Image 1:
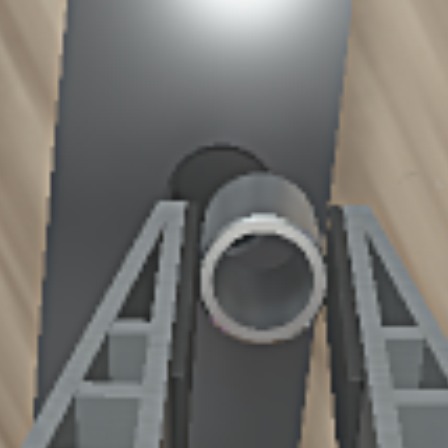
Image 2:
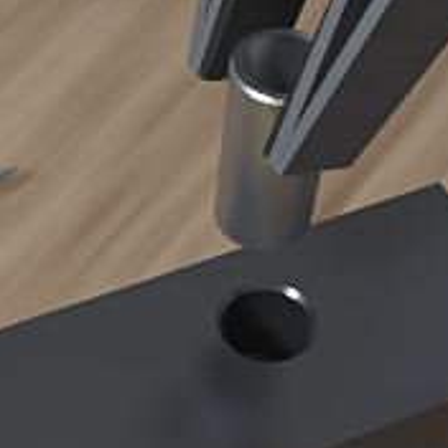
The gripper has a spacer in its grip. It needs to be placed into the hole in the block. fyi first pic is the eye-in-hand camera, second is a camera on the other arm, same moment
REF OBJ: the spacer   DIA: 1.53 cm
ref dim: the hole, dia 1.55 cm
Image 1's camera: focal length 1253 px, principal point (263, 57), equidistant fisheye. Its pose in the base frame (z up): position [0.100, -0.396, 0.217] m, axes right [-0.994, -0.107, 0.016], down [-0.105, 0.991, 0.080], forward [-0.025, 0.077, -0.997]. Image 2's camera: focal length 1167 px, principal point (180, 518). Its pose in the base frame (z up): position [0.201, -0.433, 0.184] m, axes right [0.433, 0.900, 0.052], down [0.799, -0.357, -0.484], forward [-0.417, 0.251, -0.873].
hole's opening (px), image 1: (221, 200)
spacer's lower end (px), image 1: (259, 228)
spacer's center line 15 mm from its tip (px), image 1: (261, 254)
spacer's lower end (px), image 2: (262, 213)
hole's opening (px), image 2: (267, 321)
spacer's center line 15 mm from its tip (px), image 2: (274, 139)
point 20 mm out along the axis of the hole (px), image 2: (283, 240)
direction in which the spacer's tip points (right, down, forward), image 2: [-0.05, 0.48, 0.87]
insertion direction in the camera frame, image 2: [-0.05, 0.48, 0.87]
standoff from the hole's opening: 20.8 mm
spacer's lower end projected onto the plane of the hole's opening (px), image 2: (248, 300)
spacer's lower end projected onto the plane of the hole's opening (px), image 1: (257, 199)
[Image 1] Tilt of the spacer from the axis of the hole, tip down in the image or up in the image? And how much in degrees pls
0 degrees
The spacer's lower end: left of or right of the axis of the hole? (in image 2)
left
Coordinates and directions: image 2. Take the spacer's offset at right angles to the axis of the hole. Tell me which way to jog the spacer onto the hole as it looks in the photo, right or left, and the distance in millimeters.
Right, 3.8 millimeters
